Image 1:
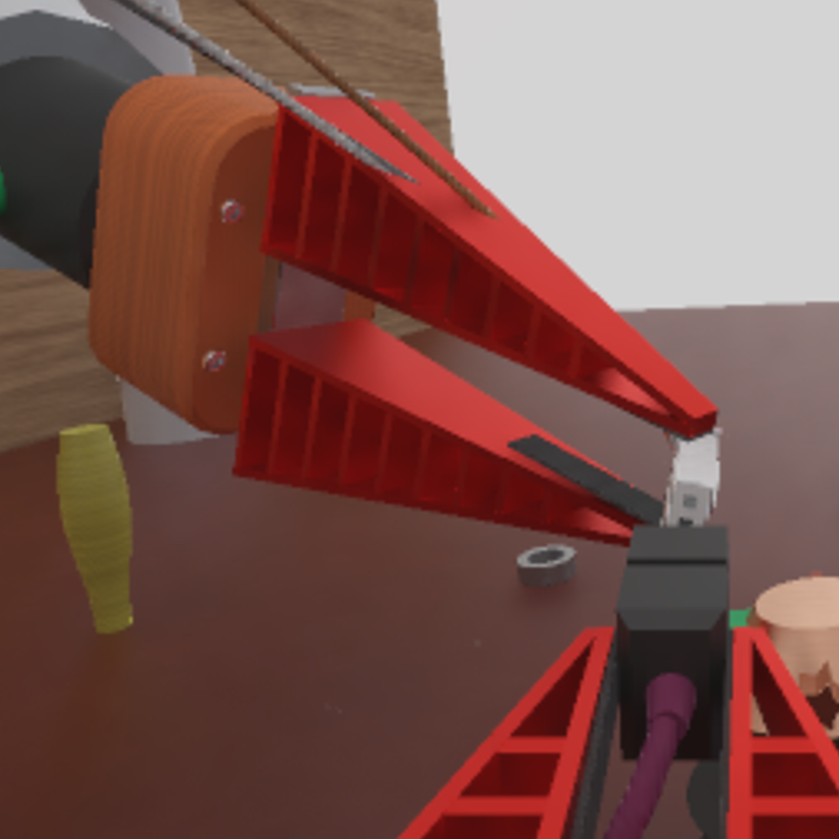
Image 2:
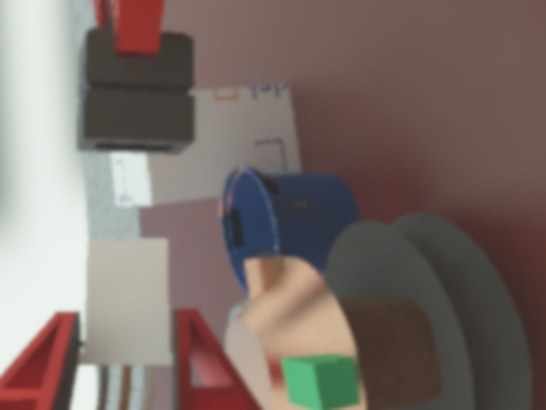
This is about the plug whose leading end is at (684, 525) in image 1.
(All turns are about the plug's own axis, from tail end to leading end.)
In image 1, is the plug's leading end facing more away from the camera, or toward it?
toward
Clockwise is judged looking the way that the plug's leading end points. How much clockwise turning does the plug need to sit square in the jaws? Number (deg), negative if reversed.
0.0
